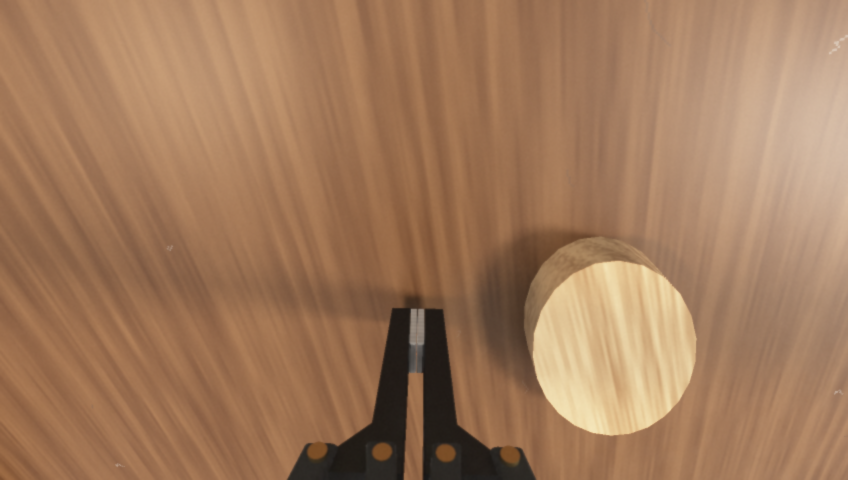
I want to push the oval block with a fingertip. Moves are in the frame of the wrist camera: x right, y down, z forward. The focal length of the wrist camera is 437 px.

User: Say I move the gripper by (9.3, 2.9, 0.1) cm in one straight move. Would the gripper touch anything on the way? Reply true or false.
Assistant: true
